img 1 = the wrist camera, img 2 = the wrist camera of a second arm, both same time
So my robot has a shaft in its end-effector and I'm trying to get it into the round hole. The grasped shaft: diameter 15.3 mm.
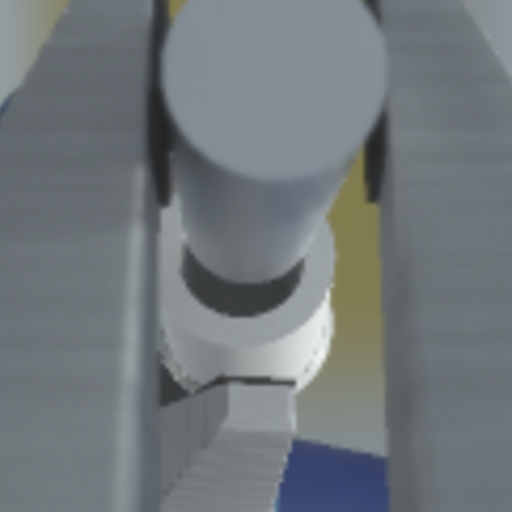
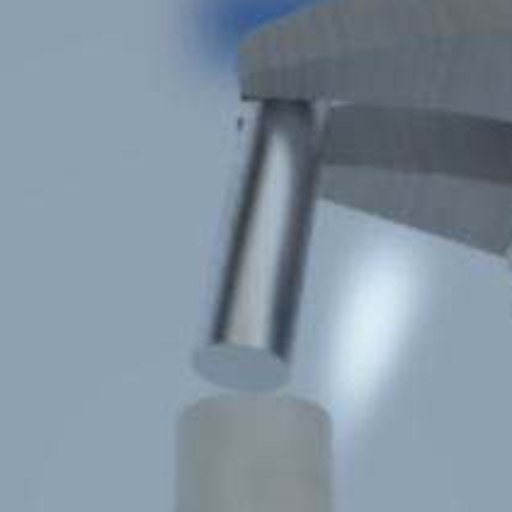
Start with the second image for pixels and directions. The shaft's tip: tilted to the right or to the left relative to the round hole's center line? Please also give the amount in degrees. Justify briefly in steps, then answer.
Tip at [240, 369]
50 mm back along its center line: [283, 133]
If it were straight, that would be at [241, 126]
The difference has a component of 42.4 px to the right
At about 5.61 px/mm, that's 42.4 / 5.61 = 7.6 mm
Its back end leans asin(7.6 / 50) = 9° that way, so its tip points to the left
Final answer: left, 9°
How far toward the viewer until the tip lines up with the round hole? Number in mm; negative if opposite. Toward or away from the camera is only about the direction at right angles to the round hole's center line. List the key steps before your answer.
The second image: tip at [240, 369], round hole at [253, 424]
The first image: tip at [248, 218], round hole at [241, 255]
Let g be the gap along the axis, d the offset away from the second image's camera, and s the offset to the right in the second image
s ≈ -1.9 mm
In the second image it looks 8.5 mm out along the axis: 0.92 g - 0.39 d = 8.5
In the first image it looks 0.9 mm across the axis (right is positive): 1.0 d = 0.9
Solving: g = 9.6 mm, d = 0.9 mm
Final answer: 0.9
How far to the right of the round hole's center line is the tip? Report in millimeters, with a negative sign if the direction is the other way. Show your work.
Tip at [240, 369], round hole at [253, 424]
Gap along the axis ≈ 9.6 mm
Pushed straight in, it lands at [240, 427]
Its miss has a component of 12.9 px to the left
Scale that way ≈ 6.88 px/mm
Offset = 12.9 / 6.88 = 1.9 mm
Final answer: -1.9
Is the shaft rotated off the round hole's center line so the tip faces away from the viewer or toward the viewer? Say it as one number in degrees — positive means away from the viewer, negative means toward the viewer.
-1
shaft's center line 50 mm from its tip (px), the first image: [264, 132]
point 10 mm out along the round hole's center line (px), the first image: [241, 232]
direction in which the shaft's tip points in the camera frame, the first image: [-0.06, 0.29, 0.96]
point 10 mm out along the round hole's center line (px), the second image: [253, 363]
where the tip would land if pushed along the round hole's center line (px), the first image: [248, 240]
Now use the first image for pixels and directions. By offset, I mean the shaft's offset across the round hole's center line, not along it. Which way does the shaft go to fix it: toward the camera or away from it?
Toward the camera, 1.9 mm.
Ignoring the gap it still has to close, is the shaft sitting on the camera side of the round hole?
No
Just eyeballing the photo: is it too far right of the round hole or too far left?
It's too far right.
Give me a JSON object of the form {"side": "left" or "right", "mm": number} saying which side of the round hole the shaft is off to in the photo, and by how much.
{"side": "right", "mm": 0.9}
